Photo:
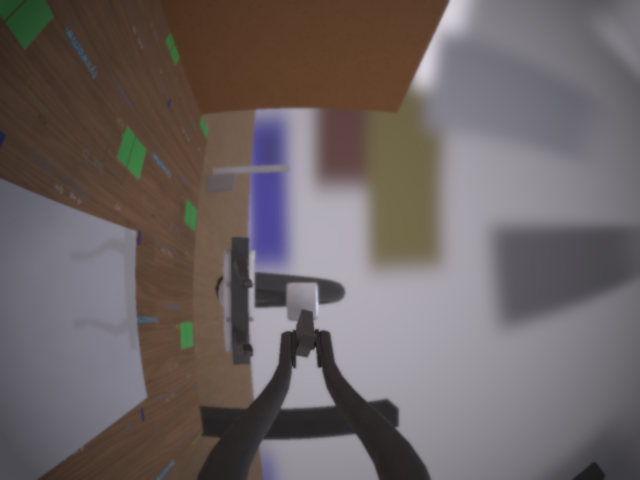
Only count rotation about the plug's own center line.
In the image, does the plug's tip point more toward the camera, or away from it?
away

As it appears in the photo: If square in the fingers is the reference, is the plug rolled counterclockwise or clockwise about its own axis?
clockwise
